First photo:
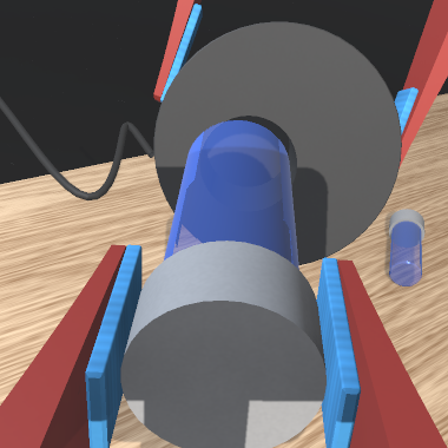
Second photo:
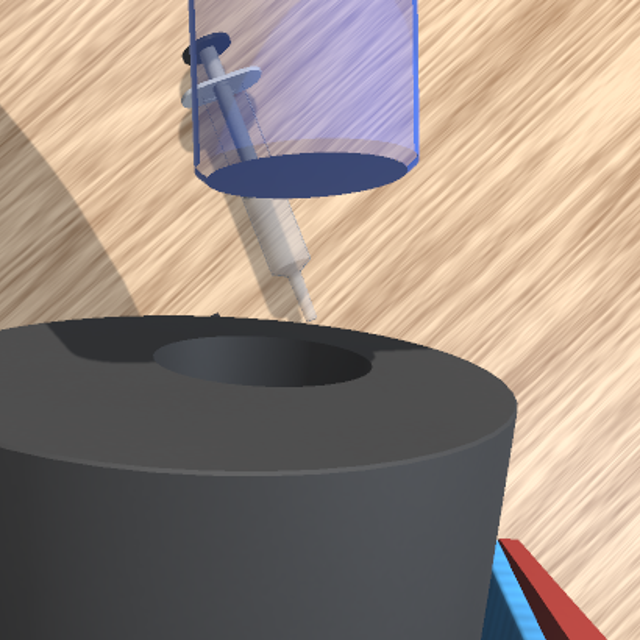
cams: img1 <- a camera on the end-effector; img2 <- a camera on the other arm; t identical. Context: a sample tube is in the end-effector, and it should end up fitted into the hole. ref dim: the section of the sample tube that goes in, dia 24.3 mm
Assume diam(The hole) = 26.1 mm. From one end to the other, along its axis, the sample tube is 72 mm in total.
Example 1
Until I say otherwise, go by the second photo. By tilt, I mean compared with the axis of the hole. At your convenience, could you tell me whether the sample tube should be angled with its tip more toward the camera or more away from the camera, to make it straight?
Away

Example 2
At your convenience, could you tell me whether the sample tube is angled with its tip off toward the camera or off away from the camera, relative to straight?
Toward

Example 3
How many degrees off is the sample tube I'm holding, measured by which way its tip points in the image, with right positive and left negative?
5°

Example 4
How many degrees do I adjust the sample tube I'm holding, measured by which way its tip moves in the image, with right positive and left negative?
-5°

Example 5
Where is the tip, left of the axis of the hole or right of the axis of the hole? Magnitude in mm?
3.7 mm right

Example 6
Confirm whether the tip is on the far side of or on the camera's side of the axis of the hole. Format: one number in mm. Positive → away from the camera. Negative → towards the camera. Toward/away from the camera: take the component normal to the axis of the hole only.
-1.8

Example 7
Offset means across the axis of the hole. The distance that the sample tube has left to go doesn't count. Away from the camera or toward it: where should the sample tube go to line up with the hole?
Away from it
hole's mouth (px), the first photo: x=248, y=164
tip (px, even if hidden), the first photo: x=238, y=166
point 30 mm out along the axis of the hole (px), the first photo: x=249, y=188
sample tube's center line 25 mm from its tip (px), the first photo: x=234, y=219
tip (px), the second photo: x=305, y=178
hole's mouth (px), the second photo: x=262, y=358
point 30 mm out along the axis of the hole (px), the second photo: x=277, y=86
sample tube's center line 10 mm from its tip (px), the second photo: x=303, y=83
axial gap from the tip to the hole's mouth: 20.8 mm
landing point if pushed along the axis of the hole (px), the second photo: x=293, y=363
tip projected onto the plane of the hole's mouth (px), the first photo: x=238, y=152
